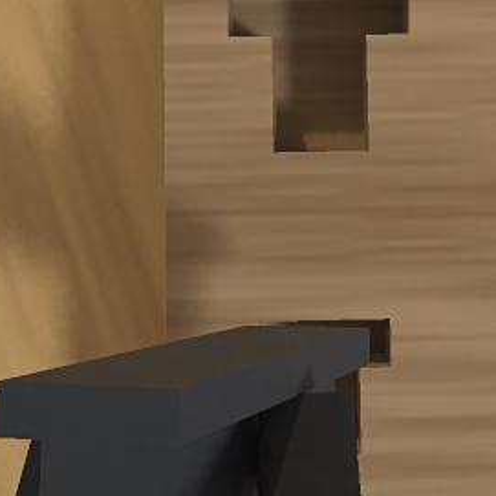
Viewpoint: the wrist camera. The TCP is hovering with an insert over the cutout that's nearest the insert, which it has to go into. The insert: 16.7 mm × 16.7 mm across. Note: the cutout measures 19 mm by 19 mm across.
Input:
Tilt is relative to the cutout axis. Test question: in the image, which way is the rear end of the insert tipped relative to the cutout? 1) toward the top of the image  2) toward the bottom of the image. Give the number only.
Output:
1
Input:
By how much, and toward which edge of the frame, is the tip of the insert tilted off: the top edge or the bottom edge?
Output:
2.8° toward the bottom edge
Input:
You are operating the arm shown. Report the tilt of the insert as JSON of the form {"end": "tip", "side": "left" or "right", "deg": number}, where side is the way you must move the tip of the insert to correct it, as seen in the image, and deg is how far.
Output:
{"end": "tip", "side": "left", "deg": 16.8}
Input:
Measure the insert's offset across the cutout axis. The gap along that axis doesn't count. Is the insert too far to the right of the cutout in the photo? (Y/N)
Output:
N
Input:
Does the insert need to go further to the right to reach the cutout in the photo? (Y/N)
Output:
Y
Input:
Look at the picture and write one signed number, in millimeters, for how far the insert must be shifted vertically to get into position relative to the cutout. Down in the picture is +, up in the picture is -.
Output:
+2.7 mm
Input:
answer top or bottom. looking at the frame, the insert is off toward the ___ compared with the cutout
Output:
top
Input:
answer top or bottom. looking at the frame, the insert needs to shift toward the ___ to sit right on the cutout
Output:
bottom
